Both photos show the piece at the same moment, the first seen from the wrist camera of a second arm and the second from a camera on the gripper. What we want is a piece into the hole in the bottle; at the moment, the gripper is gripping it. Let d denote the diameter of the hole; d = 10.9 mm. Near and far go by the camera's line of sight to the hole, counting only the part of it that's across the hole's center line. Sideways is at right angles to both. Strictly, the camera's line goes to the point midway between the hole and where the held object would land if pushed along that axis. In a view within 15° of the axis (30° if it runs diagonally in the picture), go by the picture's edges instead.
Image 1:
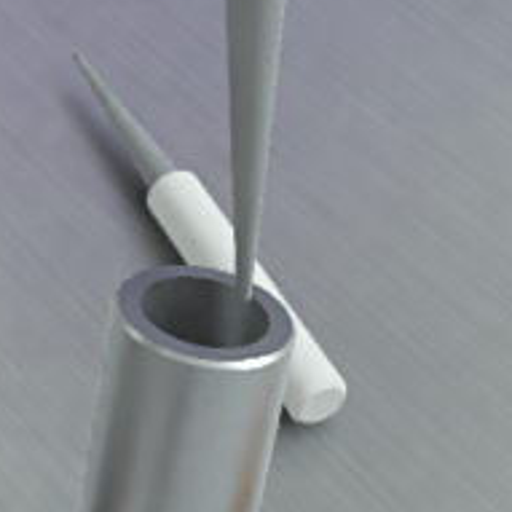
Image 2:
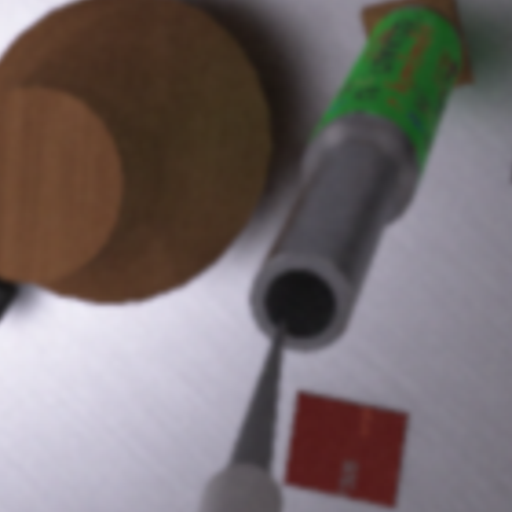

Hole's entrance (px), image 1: [204, 311]
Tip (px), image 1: [243, 298]
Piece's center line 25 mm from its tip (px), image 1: [253, 25]
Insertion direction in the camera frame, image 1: [-0.08, 0.90, 0.42]
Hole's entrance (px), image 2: [300, 303]
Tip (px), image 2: [281, 324]
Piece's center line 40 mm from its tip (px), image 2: [242, 502]
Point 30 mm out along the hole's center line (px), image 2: [242, 429]
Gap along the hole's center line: 0.2 mm
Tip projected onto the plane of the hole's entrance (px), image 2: [282, 324]
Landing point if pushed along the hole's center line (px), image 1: [243, 300]

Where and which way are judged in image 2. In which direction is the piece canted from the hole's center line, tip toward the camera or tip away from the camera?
Away

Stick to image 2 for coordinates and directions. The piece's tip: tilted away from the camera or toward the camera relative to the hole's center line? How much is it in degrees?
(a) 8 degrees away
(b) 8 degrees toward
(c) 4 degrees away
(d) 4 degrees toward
c

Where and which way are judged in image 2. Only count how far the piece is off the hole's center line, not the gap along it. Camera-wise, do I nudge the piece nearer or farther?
nearer

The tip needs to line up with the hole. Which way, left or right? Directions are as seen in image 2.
Right

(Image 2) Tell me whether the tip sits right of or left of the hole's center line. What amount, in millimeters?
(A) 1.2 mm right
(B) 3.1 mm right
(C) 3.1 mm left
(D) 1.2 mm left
D

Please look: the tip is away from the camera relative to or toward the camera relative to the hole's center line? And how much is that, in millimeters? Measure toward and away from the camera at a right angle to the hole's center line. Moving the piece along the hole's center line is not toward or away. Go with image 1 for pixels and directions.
Away, 3.0 mm

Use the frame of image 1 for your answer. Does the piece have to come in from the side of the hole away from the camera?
Yes
